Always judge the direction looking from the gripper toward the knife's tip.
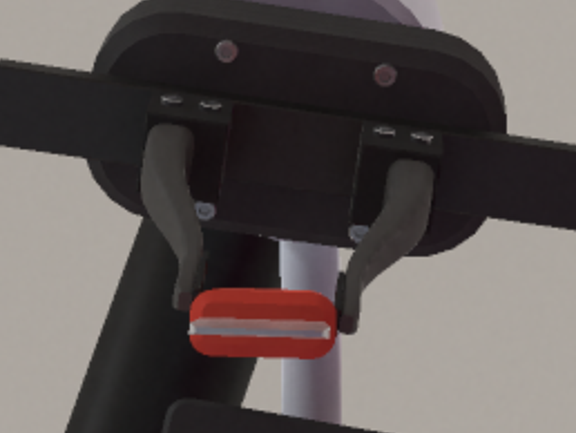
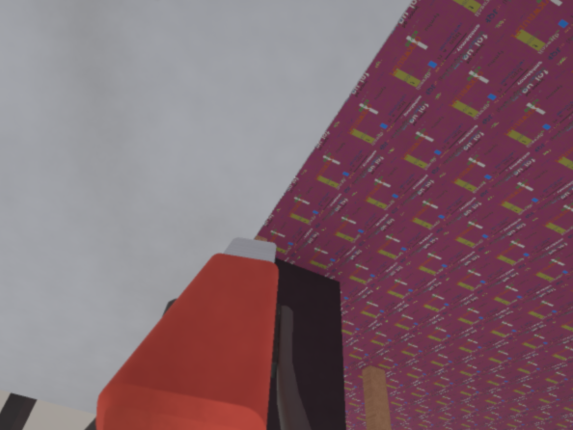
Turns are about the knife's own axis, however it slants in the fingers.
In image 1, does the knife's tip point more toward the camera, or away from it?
toward

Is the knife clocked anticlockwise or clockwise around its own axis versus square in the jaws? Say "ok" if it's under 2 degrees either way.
clockwise

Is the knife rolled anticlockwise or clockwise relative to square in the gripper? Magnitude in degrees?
clockwise, 6 degrees
